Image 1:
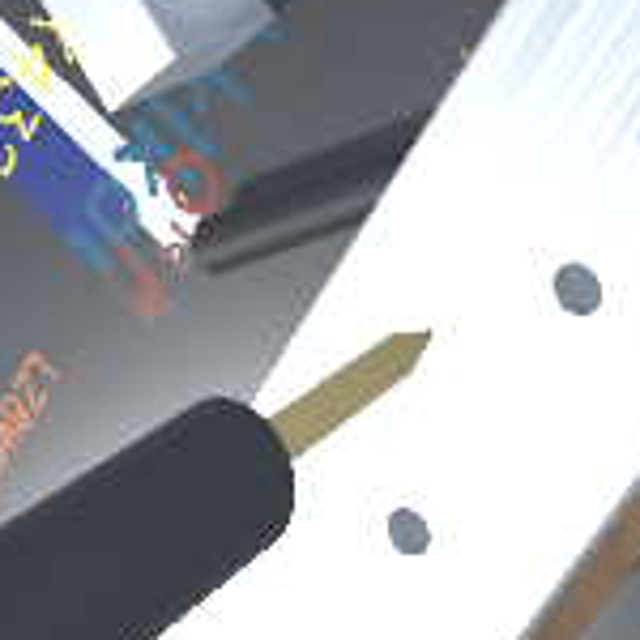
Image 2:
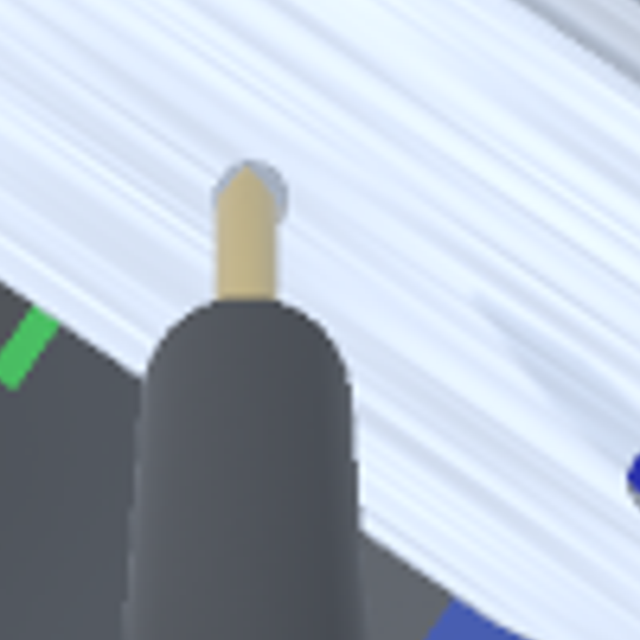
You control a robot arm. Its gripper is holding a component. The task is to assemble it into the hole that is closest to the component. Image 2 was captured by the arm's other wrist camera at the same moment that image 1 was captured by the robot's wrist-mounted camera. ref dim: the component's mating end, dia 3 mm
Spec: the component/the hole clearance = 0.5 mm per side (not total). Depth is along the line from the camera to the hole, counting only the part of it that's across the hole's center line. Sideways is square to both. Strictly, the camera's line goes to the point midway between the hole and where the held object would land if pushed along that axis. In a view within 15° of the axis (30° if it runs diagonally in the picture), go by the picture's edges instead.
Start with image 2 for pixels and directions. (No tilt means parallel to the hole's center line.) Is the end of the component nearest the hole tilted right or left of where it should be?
left
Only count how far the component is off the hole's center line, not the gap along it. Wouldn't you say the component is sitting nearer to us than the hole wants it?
Yes
